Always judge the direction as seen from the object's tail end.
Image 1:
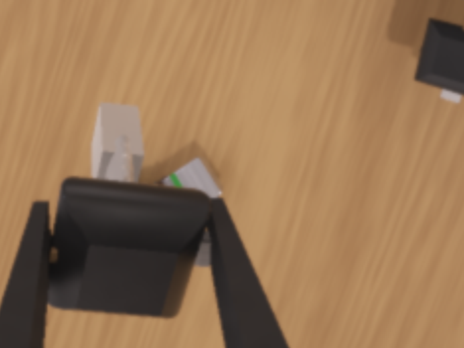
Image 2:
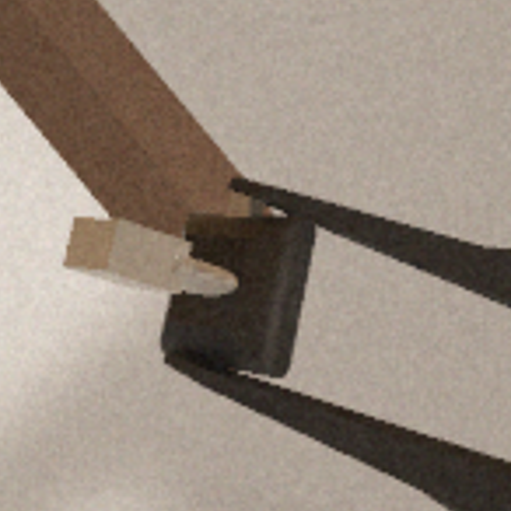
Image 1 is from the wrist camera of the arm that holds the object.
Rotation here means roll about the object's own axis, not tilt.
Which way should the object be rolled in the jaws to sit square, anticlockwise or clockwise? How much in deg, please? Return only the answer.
11° anticlockwise

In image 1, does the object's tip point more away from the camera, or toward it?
Away

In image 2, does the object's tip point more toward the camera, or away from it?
Toward
